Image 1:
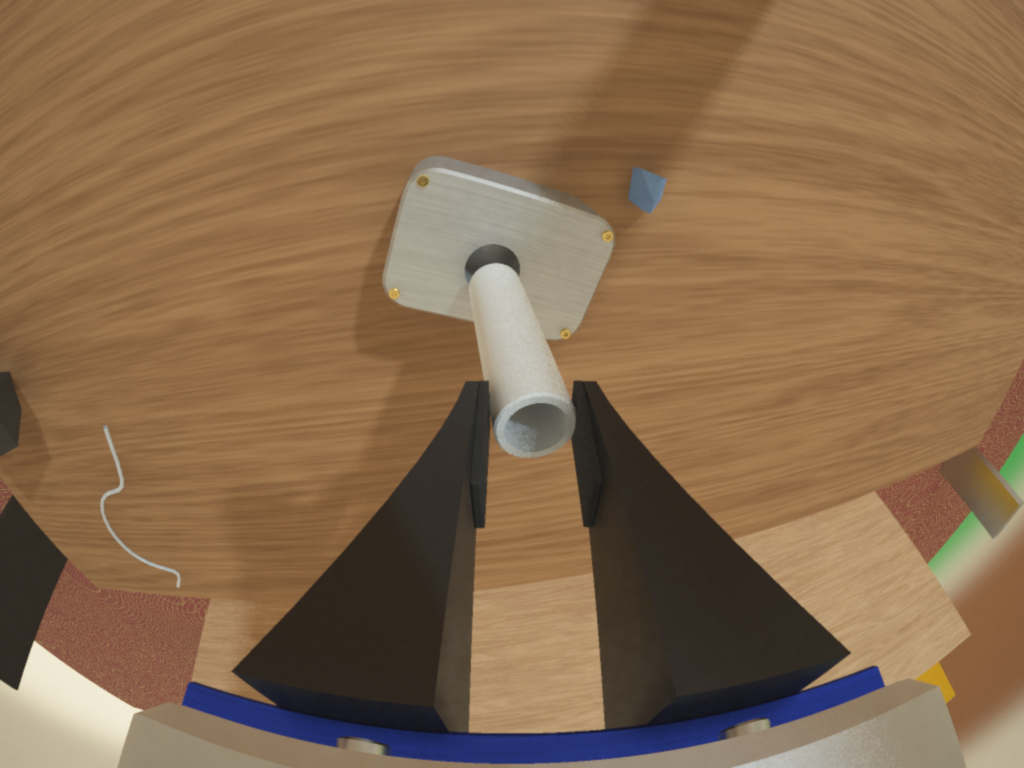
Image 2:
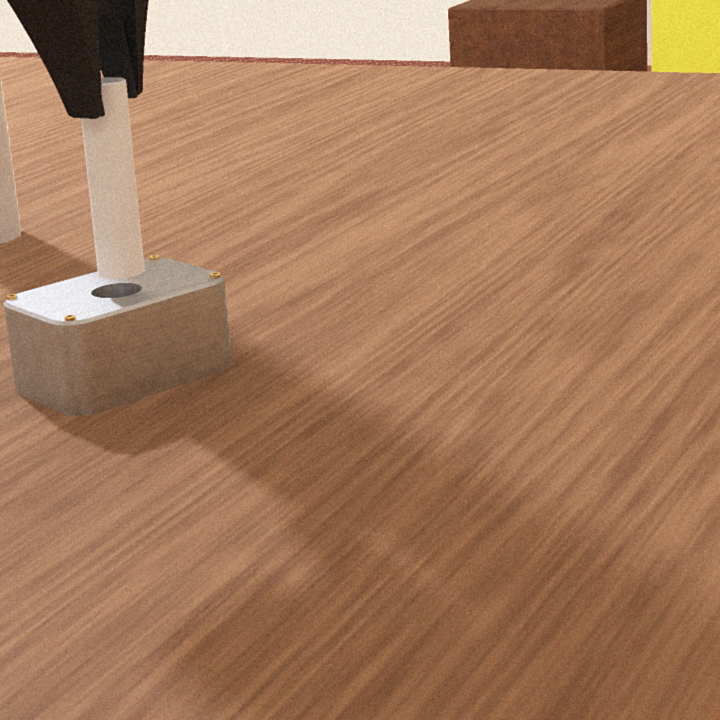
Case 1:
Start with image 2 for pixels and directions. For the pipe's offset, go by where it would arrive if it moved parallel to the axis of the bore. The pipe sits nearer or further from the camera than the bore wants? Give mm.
Nearer, 2.2 mm.
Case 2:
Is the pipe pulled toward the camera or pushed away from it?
pulled
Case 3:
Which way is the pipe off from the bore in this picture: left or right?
right
